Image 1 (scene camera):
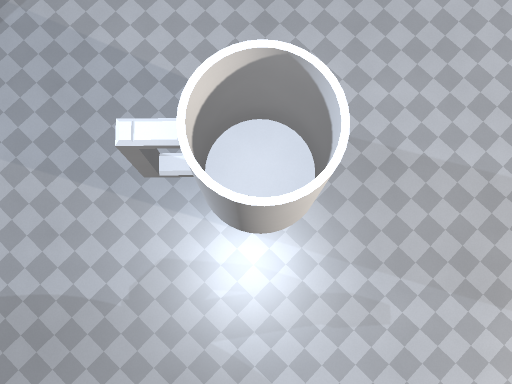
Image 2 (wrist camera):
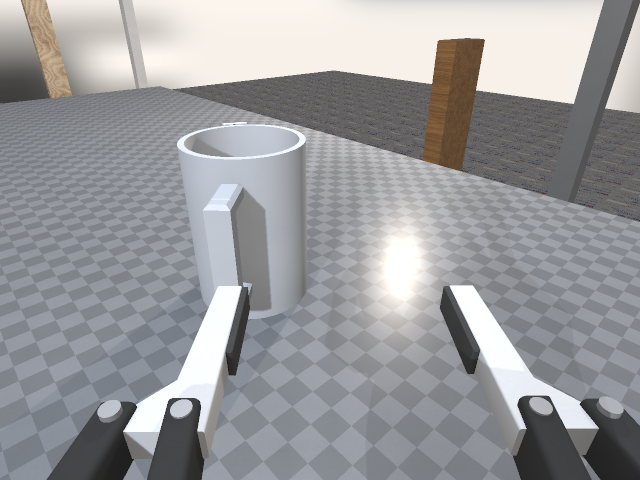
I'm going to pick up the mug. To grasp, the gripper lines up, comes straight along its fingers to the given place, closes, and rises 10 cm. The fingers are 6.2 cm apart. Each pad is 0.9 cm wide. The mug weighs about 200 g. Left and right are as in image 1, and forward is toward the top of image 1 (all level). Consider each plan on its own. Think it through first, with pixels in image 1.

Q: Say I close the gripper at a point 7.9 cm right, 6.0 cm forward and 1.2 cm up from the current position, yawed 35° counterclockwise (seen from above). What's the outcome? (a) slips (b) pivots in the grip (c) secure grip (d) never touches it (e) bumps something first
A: Open fingertips: (130, 62) and (222, 176)
Their height above the table: 9.1 cm
Way in: a finger hits the mug at (210, 189).
Answer: e

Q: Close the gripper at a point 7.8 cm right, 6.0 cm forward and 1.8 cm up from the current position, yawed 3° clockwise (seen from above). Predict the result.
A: Open fingertips: (172, 41) and (170, 189)
Their height above the table: 9.7 cm
Way in: clear.
Between the pads: nothing. They close 0.2 cm short of it.
Answer: The fingers miss it, and close on air.
